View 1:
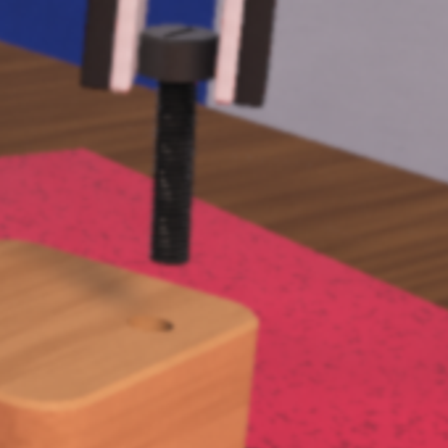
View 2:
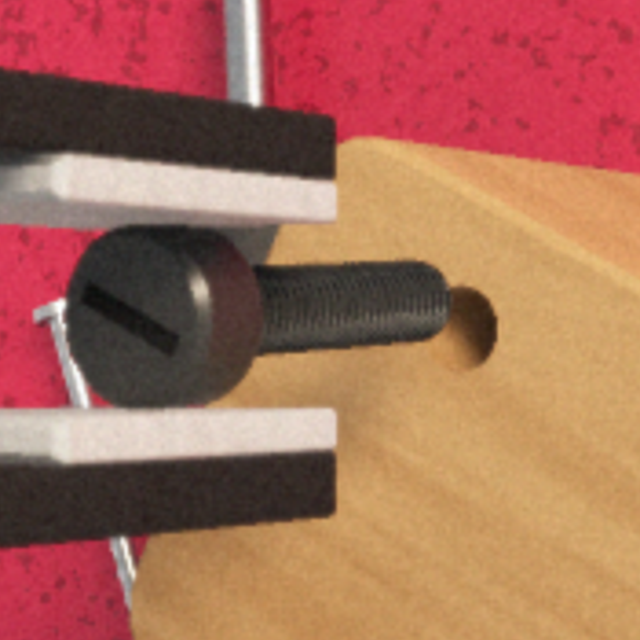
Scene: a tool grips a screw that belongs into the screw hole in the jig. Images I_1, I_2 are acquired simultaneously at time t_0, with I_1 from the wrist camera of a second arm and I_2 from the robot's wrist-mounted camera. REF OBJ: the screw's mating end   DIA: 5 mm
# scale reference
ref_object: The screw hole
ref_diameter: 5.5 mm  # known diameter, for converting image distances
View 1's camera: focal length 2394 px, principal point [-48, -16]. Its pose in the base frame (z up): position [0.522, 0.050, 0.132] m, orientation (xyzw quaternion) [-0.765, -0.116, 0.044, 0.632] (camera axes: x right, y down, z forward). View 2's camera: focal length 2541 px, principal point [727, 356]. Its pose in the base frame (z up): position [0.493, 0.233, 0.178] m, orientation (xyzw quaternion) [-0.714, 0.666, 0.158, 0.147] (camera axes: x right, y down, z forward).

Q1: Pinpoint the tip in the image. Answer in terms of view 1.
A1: [169, 260]
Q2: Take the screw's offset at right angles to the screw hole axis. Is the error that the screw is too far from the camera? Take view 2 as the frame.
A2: No
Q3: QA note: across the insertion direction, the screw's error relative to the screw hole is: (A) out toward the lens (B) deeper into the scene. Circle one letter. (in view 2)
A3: A
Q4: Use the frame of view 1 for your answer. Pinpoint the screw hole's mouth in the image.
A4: [150, 324]
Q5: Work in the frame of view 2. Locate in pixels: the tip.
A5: [419, 300]
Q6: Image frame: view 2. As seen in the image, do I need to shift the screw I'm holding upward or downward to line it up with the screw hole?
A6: downward
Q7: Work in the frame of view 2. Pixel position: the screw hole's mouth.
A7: [460, 329]
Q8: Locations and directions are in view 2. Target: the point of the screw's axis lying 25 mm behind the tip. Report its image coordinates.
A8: [153, 317]
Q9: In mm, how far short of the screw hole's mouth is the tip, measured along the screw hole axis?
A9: 8.8 mm
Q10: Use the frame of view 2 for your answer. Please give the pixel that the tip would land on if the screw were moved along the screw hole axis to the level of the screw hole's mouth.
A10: [493, 303]
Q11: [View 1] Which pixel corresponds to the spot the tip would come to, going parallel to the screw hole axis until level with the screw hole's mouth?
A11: [162, 332]
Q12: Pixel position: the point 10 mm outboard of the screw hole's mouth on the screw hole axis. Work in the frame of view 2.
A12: [374, 327]
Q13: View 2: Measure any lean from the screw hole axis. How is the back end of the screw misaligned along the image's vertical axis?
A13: Tilted down
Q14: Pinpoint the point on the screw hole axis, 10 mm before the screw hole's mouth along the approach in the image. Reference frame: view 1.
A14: [158, 242]
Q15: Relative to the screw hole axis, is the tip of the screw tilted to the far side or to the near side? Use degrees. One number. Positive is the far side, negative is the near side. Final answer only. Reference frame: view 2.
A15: -1
